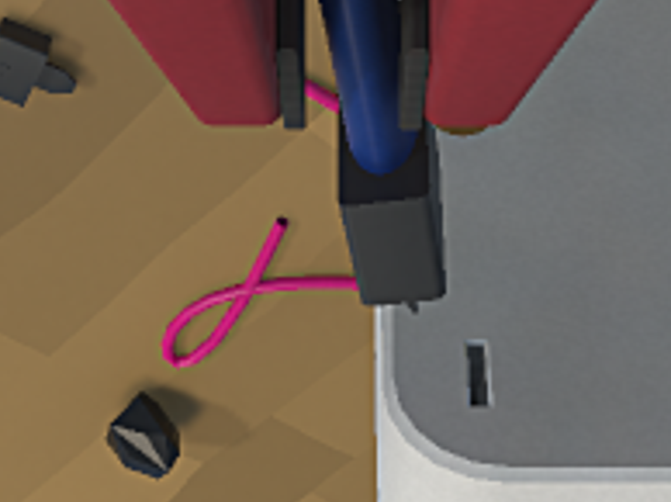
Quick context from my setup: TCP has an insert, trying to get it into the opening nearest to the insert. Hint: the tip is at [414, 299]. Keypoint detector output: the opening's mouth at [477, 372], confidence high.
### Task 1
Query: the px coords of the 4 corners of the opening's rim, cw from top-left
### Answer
[467, 341], [484, 341], [489, 404], [470, 404]
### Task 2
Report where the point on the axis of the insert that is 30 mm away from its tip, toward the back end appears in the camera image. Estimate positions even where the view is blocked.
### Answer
[364, 28]
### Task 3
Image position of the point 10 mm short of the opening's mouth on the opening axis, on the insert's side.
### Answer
[485, 301]
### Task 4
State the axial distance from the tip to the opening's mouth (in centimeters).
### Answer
1.03 cm
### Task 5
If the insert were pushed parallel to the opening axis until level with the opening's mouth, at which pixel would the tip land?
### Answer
[411, 373]
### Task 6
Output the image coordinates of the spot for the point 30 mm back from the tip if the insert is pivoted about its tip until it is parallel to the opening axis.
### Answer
[428, 22]
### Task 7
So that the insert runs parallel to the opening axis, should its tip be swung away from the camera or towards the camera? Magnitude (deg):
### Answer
towards, 1°
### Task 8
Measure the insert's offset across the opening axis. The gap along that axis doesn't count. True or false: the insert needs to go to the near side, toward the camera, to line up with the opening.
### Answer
False
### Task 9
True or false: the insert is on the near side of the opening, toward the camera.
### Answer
True
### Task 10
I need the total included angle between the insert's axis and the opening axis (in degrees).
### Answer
9°
